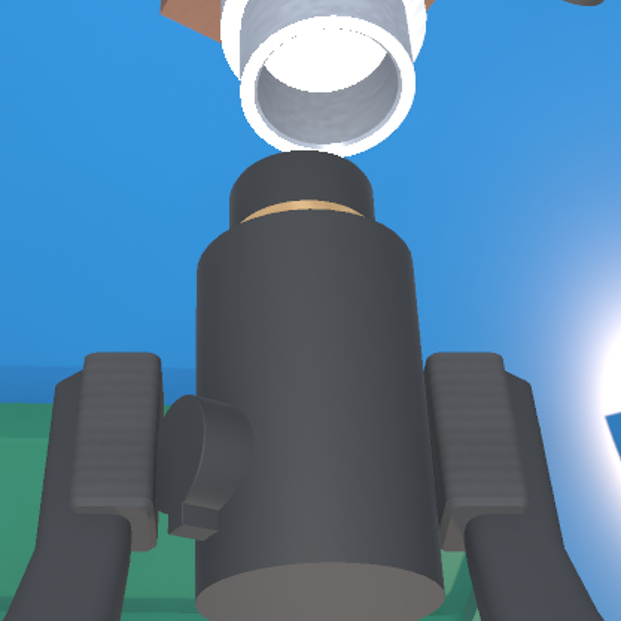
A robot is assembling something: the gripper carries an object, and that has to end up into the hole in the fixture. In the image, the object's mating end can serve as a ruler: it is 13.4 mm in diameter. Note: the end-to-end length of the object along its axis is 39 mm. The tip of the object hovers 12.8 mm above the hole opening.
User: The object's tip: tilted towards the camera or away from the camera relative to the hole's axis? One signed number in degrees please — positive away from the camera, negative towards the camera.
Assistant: -10

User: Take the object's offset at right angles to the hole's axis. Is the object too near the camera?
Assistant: No

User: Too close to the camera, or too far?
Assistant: Too far.
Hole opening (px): (327, 91)
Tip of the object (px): (300, 193)
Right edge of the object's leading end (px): (368, 188)
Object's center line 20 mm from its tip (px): (309, 383)
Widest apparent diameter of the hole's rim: 142 px
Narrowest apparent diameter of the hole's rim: 114 px
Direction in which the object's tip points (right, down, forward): [-0.01, -0.89, 0.45]
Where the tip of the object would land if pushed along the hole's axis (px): (296, 105)
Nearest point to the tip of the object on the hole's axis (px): (334, 180)
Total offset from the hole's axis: 0.3 cm
